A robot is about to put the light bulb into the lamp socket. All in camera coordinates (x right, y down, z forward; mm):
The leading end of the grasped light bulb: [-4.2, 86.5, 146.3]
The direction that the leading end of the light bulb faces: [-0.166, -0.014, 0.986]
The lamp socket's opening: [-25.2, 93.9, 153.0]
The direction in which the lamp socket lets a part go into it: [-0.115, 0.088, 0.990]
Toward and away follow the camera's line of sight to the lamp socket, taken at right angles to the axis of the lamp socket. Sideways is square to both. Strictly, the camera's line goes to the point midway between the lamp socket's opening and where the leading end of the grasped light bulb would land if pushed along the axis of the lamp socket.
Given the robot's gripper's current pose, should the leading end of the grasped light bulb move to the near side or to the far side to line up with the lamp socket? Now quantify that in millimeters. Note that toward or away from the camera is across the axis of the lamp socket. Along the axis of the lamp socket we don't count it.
Far side, 6 mm
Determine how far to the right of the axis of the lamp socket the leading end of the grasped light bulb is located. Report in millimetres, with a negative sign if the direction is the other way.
20
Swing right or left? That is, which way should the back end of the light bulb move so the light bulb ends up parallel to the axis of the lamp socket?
Left
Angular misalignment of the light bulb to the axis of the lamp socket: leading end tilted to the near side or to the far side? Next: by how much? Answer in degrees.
Near side, 6°
